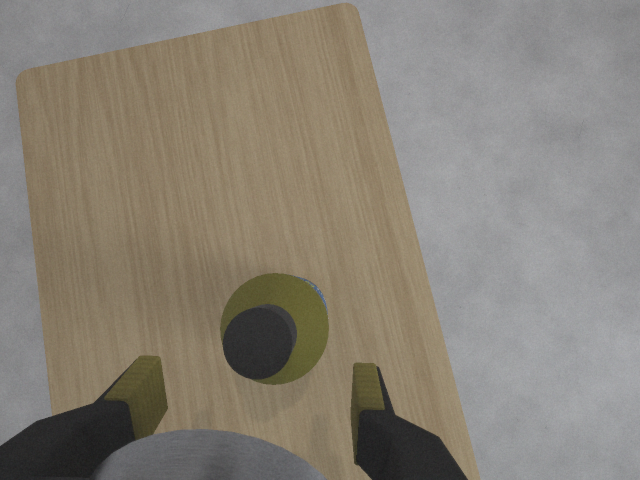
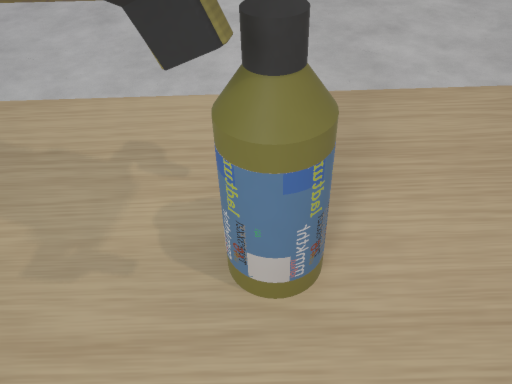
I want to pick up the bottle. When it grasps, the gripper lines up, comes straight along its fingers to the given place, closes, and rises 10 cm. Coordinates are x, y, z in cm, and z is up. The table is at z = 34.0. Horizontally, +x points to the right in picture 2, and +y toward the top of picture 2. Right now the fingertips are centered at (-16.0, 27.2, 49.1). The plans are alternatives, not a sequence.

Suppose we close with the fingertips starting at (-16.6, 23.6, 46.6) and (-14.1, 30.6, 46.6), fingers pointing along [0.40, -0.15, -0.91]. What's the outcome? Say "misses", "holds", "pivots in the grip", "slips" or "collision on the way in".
holds

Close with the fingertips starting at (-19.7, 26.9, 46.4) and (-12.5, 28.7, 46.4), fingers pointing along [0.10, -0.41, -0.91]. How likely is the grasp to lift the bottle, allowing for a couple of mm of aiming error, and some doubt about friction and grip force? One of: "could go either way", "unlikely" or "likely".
could go either way

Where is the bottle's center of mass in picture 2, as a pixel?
(274, 180)

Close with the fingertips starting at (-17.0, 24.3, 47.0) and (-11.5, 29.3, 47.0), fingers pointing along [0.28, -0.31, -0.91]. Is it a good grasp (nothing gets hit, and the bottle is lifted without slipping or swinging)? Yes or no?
Yes

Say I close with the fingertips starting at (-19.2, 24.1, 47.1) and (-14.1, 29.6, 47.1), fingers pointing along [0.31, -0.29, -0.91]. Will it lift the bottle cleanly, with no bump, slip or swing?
No

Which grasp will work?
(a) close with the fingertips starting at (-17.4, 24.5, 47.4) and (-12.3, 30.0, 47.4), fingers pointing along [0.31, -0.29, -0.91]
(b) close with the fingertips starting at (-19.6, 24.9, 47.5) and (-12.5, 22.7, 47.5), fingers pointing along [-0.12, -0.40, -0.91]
(a)

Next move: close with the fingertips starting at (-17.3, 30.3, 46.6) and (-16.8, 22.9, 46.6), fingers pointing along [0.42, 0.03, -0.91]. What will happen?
The fingers miss it, and close on air.

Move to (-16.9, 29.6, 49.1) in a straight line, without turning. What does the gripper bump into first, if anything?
Nothing

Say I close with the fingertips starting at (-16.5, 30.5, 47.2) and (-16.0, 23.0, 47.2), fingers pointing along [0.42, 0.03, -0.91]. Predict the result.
It slips out as the fingers close.

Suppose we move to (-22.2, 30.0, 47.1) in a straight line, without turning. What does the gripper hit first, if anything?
Nothing

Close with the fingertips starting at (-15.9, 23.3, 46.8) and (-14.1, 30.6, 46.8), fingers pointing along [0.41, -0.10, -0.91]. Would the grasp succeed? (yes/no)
yes

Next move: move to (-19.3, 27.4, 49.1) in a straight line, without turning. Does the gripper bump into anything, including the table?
No

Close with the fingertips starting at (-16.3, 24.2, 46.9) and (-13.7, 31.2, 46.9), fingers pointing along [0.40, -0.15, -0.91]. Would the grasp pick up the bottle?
Yes
